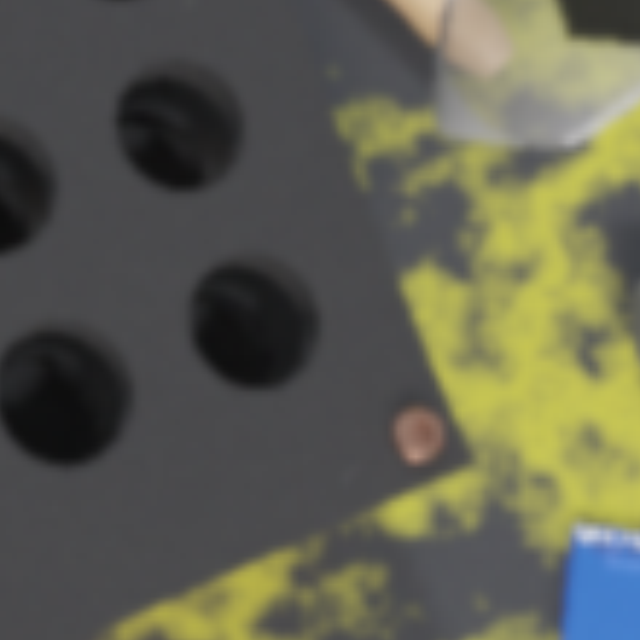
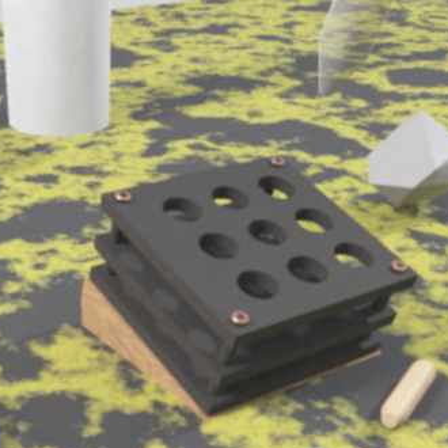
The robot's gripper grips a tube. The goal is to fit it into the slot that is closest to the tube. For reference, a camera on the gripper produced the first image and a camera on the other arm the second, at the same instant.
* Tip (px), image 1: (454, 115)
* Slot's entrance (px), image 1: (254, 321)
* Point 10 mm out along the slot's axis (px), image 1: (283, 300)
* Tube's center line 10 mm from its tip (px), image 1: (516, 62)
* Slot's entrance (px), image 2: (258, 284)
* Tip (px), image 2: (325, 93)
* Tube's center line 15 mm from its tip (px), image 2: (348, 36)
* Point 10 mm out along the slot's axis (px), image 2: (267, 259)
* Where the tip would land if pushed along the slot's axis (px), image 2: (259, 277)
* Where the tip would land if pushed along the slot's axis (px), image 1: (221, 304)

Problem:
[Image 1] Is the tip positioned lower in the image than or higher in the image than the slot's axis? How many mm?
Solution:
1.0 mm higher

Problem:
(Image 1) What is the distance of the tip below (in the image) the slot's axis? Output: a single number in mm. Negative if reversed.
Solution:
-1.0

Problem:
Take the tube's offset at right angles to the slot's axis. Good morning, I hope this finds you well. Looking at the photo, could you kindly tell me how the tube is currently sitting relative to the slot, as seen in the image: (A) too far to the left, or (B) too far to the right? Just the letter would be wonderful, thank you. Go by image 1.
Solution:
A

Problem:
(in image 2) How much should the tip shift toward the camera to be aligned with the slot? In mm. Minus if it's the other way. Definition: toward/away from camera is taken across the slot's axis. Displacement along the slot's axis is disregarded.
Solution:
4.0

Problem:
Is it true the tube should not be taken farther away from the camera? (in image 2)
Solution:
Yes
